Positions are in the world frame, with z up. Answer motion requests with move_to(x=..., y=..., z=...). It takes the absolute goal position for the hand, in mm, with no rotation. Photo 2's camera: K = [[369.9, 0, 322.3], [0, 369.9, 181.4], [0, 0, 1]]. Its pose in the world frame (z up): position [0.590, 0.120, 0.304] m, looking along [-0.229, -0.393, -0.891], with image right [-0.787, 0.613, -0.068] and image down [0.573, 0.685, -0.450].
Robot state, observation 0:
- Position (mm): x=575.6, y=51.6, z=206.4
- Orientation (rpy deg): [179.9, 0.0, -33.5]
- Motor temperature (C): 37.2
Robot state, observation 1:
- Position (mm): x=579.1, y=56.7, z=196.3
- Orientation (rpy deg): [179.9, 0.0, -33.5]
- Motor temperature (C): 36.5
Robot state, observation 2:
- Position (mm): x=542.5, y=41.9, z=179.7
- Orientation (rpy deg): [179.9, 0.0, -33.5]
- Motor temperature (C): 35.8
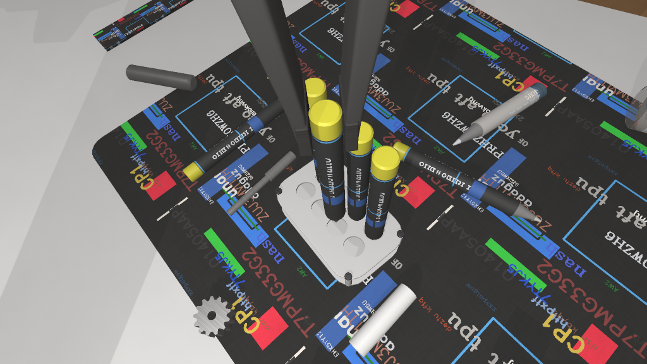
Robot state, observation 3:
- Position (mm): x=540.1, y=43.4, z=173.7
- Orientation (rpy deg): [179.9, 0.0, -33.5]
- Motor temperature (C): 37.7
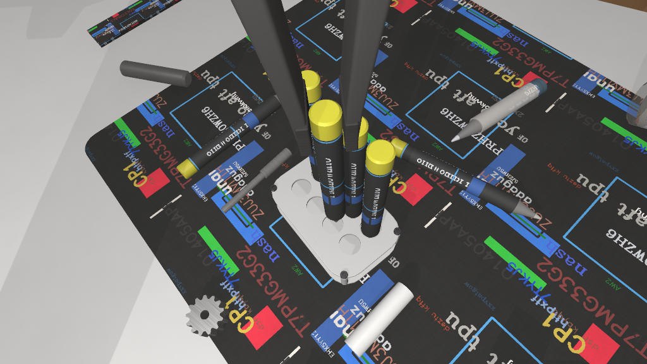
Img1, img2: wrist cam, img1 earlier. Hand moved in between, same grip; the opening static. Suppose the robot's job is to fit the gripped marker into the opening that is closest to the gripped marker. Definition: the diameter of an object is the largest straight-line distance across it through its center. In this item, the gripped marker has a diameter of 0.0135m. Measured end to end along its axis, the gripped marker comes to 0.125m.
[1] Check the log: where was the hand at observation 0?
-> x=575.6, y=51.6, z=206.4
